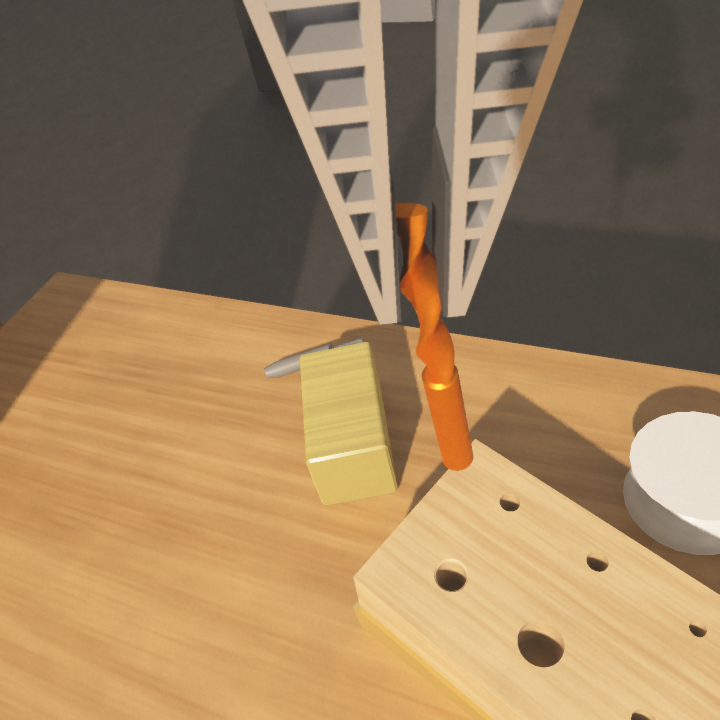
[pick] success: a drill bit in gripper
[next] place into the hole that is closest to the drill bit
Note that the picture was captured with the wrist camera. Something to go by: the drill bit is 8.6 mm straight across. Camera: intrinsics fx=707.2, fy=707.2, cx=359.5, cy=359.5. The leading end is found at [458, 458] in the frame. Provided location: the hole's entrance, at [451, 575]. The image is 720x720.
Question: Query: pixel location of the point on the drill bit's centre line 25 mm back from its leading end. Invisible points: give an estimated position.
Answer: [447, 408]

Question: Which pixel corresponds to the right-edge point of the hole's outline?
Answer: [466, 576]

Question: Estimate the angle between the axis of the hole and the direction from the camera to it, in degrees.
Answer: 22

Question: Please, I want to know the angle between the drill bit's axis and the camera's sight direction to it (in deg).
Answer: 30

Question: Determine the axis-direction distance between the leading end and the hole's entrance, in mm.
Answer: 84.4

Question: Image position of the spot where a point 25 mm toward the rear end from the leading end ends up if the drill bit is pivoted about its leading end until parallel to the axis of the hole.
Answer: [460, 406]

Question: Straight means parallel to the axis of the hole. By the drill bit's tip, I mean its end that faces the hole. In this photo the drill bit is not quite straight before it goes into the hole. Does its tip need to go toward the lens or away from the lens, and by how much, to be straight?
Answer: Toward the lens, 2°

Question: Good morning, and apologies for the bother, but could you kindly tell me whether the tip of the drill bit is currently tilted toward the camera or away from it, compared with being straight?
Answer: Away

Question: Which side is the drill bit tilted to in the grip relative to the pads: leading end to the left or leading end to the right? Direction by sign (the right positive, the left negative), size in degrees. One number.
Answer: 8

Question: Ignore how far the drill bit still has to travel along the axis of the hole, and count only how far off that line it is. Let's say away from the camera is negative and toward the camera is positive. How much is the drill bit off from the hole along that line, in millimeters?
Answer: +0.8 mm

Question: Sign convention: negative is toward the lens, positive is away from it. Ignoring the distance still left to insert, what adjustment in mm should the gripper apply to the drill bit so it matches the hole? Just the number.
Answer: 0.8

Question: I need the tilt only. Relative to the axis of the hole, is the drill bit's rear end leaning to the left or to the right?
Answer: Left

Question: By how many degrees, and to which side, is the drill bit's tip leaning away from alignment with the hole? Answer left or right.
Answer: 8 degrees, right
